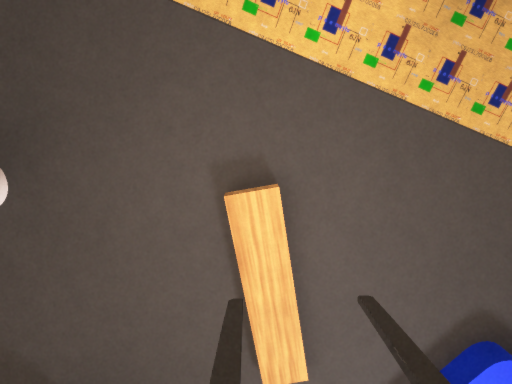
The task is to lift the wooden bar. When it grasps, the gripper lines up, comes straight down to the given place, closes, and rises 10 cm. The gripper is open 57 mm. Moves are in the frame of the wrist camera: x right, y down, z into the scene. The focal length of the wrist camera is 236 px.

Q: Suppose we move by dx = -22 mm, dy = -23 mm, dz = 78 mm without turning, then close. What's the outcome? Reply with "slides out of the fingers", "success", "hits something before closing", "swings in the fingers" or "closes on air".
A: success

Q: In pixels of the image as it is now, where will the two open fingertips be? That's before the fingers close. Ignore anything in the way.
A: [221, 229] and [290, 228]
